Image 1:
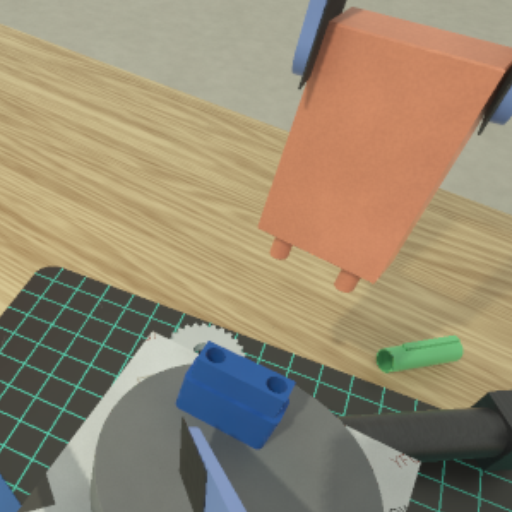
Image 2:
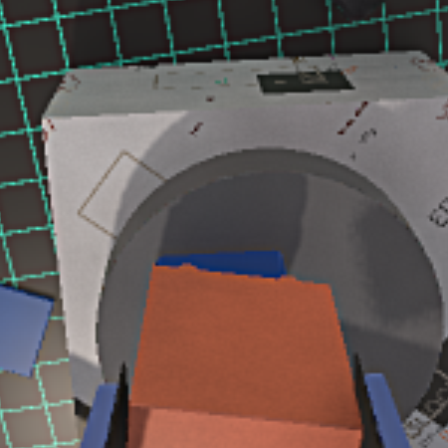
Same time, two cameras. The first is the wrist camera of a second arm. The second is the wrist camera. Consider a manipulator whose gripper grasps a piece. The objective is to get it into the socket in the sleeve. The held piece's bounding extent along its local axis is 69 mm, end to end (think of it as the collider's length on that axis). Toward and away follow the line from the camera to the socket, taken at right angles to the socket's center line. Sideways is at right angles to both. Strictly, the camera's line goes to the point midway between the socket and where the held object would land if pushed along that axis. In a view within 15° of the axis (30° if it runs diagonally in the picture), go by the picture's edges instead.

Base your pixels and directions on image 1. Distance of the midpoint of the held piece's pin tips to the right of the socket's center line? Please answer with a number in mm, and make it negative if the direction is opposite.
3.7

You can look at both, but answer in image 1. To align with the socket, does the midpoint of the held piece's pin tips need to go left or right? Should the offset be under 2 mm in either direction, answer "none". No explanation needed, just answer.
left

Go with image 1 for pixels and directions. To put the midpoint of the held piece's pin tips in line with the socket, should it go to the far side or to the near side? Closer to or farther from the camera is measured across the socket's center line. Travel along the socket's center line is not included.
near side

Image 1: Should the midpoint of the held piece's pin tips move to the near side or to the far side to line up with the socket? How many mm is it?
near side, 23.4 mm

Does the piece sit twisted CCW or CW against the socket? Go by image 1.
It sits twisted 9° CW.

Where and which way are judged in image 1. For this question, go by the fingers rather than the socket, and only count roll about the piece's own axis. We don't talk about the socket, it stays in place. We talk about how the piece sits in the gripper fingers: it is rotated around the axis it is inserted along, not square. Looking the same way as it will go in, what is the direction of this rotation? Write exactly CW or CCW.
CW

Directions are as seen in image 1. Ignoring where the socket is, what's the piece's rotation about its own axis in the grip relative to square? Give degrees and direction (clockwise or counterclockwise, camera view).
9° clockwise

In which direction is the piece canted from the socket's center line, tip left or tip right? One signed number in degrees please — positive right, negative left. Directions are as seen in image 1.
2

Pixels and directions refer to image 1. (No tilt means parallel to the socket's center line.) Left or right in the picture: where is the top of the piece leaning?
Left
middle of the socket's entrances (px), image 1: (245, 369)
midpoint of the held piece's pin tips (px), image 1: (310, 270)
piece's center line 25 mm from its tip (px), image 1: (341, 204)
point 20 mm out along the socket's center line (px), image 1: (264, 332)
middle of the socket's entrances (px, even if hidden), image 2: (223, 319)
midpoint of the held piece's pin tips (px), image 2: (237, 281)
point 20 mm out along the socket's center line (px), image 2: (226, 354)
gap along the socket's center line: 30.1 mm
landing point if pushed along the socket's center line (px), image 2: (231, 235)
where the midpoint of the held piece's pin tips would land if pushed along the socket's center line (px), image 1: (277, 331)
